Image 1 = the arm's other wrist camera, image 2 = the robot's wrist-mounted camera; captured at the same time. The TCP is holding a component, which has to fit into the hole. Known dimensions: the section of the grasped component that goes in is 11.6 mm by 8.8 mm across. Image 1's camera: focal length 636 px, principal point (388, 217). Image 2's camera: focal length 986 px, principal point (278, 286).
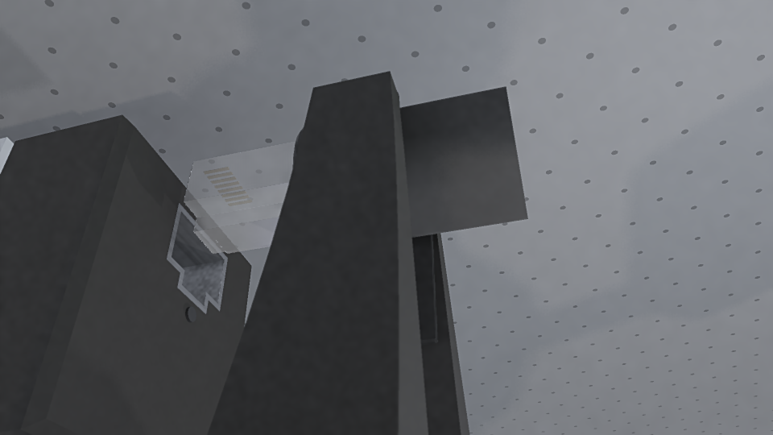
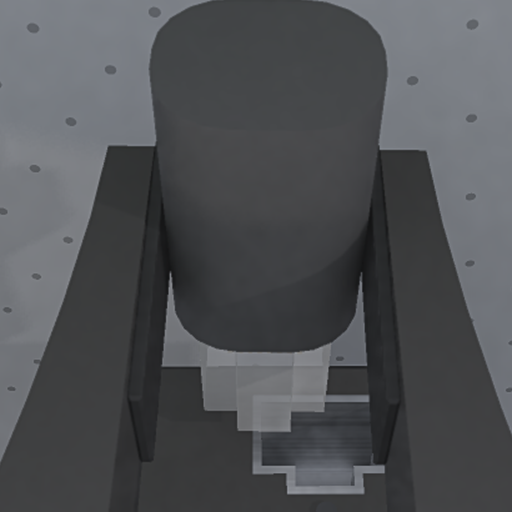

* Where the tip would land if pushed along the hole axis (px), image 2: (264, 405)
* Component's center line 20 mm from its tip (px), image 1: (353, 183)
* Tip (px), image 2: (264, 383)
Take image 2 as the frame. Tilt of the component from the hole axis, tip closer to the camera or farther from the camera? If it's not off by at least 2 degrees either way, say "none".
none
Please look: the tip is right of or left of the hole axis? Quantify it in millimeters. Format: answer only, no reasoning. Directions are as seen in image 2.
6.1 mm left
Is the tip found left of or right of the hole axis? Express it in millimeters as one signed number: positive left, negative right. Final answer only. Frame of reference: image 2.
6.1
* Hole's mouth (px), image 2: (322, 433)
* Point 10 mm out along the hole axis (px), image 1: (267, 245)
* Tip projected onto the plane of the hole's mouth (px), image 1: (181, 214)
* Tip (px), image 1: (209, 209)
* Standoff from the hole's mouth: 4.1 mm
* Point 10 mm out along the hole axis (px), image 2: (328, 377)
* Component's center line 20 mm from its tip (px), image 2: (266, 255)
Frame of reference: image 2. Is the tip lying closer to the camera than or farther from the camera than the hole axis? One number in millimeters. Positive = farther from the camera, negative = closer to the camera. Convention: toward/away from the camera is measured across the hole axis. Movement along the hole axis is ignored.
2.9
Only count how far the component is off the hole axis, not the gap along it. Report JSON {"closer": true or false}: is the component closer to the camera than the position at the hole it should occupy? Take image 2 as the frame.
{"closer": false}
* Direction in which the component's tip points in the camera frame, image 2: [-0.02, 0.61, 0.79]
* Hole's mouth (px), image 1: (199, 258)
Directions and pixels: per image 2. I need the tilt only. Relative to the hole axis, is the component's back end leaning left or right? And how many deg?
0 degrees
